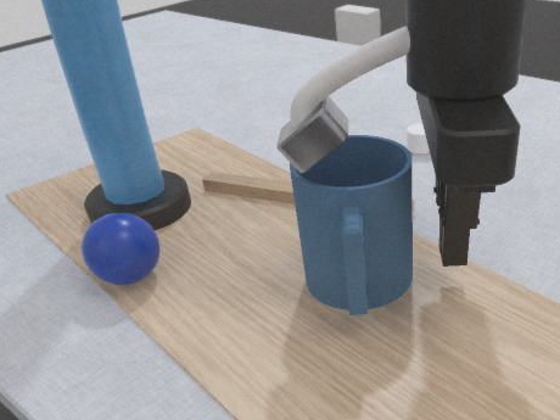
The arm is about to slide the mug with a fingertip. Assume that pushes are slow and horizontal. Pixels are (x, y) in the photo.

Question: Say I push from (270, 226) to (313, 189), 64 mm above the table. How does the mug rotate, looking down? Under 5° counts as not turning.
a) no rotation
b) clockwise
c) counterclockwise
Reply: b
